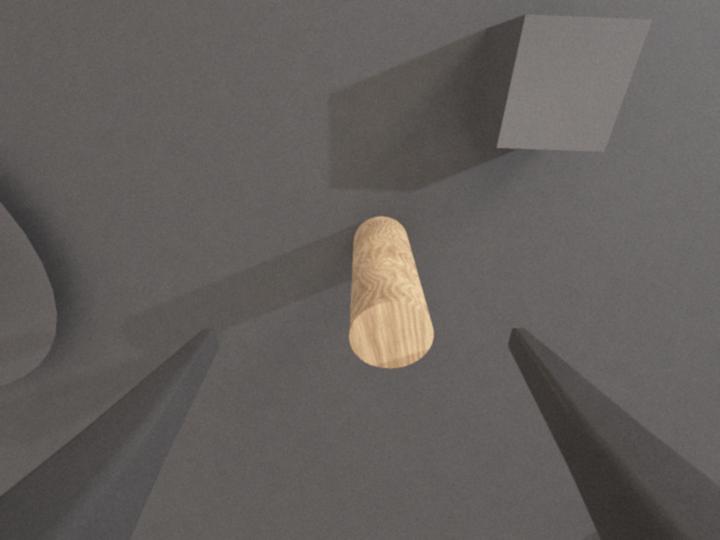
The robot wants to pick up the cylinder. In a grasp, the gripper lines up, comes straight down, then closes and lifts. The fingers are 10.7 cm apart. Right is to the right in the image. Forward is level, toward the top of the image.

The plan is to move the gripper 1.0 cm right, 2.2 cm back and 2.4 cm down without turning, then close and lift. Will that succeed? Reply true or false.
false

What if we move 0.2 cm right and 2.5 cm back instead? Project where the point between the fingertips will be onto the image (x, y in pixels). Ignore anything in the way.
(366, 386)

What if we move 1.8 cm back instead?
(363, 373)

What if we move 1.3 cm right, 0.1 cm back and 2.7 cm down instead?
(392, 298)

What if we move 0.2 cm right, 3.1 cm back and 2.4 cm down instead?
(366, 355)
